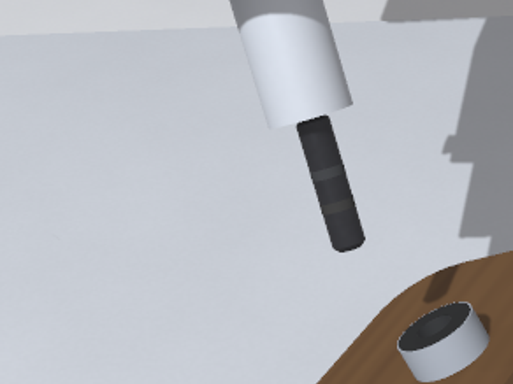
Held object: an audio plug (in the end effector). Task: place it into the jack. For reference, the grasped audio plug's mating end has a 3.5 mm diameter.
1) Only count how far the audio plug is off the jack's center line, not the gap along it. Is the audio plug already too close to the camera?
No
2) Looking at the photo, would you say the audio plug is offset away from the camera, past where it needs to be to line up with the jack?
Yes
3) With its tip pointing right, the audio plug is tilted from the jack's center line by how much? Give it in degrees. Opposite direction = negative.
-14
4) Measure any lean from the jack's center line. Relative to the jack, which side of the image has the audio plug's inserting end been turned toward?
Left
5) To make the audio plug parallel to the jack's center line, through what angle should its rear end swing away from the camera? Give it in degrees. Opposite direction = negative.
-6
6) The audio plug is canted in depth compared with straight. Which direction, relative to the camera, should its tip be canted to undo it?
Away from the camera
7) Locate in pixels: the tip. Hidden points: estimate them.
(350,248)
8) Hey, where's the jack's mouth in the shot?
(434,326)
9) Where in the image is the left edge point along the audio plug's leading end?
(339,252)
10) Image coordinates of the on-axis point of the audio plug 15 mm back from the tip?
(308,106)
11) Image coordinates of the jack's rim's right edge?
(450,316)
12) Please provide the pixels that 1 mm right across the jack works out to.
9.6
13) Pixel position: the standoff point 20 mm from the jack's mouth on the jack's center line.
(338,163)
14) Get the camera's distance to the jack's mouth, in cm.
12.4 cm
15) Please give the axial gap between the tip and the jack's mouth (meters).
0.0114 m
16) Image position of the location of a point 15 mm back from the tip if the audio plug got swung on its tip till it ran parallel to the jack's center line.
(275,123)
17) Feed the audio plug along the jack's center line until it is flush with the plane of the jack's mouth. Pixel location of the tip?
(404,338)
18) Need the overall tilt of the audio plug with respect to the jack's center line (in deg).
15°
